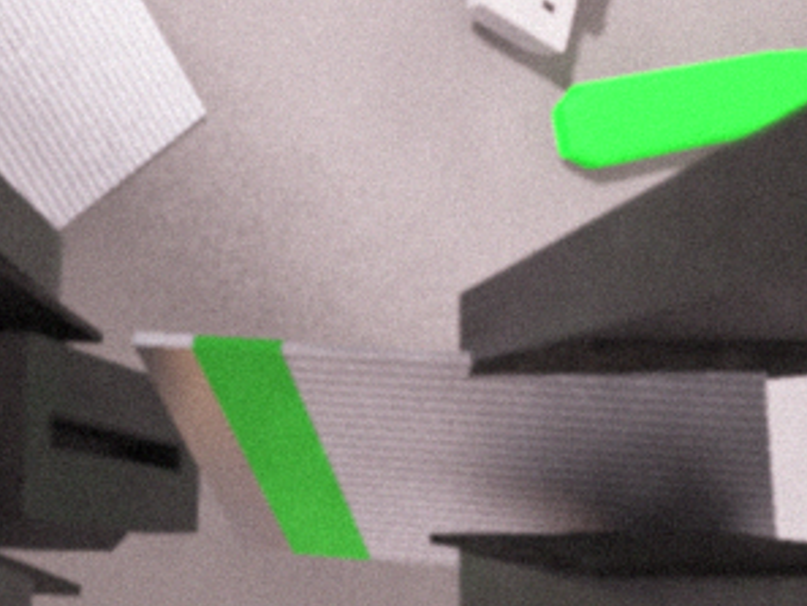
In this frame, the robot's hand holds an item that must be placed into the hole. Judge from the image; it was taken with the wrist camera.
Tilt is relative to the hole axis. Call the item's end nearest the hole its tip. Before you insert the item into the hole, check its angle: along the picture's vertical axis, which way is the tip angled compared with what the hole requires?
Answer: Up
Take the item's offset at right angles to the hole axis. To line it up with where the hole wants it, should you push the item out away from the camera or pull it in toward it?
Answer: Pull in
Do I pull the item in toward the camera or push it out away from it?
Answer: Pull it in toward the camera, 4.4 mm.
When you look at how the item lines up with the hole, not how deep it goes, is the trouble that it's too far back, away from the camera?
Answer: Yes
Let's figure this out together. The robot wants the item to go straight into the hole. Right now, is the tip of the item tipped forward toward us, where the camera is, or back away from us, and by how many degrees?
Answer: Back away from us, 5 degrees.
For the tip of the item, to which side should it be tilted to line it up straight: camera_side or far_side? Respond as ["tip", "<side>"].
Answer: ["tip", "camera_side"]
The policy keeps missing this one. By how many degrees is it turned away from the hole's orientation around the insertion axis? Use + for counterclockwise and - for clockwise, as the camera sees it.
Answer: -27°
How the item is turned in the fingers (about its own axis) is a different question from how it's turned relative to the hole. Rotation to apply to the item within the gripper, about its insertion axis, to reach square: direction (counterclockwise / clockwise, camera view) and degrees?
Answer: counterclockwise, 31°
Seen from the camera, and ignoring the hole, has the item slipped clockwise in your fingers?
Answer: Yes
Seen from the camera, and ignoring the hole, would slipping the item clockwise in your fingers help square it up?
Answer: No
